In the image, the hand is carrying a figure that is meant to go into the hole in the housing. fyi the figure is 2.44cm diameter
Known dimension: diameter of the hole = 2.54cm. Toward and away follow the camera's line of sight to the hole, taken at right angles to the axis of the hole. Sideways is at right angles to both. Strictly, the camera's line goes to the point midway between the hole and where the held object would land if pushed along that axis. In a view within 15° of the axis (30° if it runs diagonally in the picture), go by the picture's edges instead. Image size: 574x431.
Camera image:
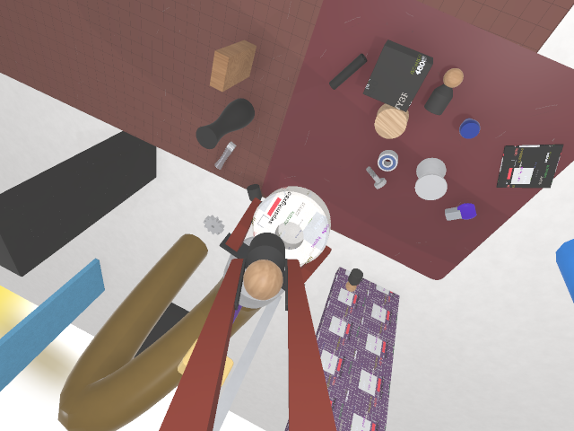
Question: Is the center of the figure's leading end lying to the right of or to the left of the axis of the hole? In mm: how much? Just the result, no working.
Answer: Left, 8.9 mm
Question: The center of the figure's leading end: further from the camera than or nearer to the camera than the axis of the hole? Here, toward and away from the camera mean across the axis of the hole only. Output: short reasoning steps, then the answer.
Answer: Leading end at (267, 249), hole at (289, 235)
Gap along the axis ≈ 59.1 mm
Pushed straight in, it lands at (285, 222)
Its miss has a component of 9.3 px nearer to the camera
Scale that way ≈ 1.08 px/mm
Offset = 9.3 / 1.08 = 8.6 mm
Answer: Nearer
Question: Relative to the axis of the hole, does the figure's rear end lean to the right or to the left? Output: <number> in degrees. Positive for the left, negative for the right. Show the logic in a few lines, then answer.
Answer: Leading end at (267, 249)
50 mm back along its center line: (262, 286)
If it were straight, that would be at (242, 285)
The difference has a component of 17.1 px to the right
At about 1.89 px/mm, that's 17.1 / 1.89 = 9.0 mm
Its rear end leans asin(9.0 / 50) = 10° that way, so its leading end points to the left
Answer: -10
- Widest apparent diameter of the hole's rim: 30 px
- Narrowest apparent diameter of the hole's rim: 27 px
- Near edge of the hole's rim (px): (296, 224)
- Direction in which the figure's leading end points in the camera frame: [0.00, -0.29, 0.96]
